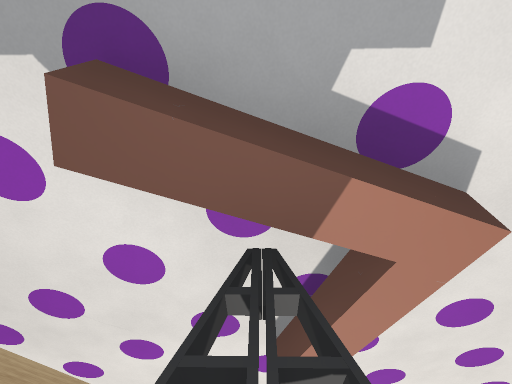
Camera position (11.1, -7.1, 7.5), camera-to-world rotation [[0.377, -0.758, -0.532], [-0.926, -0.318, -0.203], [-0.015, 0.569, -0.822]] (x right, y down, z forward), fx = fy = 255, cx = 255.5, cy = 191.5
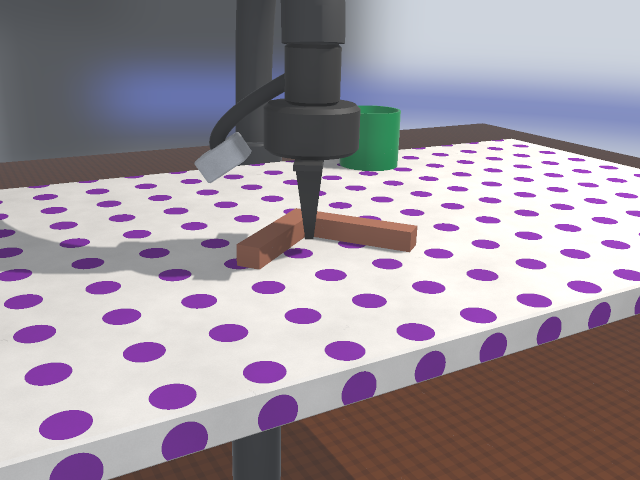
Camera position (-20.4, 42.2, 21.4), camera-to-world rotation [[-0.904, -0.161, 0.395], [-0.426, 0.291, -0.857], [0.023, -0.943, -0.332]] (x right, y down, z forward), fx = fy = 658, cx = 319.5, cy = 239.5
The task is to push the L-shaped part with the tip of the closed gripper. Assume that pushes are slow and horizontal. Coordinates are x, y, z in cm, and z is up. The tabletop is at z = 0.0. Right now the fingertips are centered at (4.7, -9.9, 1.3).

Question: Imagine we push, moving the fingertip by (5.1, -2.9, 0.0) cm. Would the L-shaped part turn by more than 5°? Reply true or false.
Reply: true
